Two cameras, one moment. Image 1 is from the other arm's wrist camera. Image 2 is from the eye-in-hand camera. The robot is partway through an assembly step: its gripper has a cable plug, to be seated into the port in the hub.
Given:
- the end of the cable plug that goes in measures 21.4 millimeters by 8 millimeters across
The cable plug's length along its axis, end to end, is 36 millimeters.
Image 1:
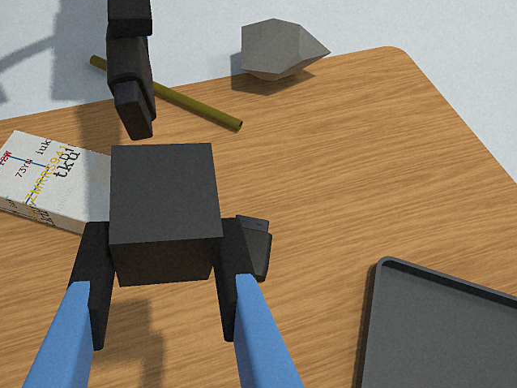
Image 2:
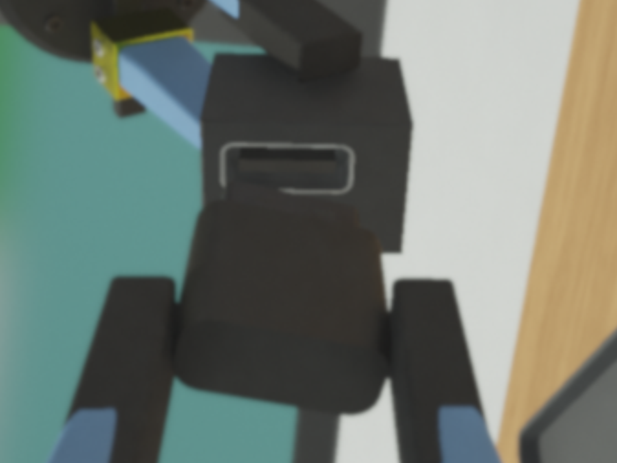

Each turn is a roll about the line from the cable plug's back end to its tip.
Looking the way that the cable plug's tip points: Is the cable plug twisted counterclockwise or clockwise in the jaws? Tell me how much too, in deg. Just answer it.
clockwise, 13°

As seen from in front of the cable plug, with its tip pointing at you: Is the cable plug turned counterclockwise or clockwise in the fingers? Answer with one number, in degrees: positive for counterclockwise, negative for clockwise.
13

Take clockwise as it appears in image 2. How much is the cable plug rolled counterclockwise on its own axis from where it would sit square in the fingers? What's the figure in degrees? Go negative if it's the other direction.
-13
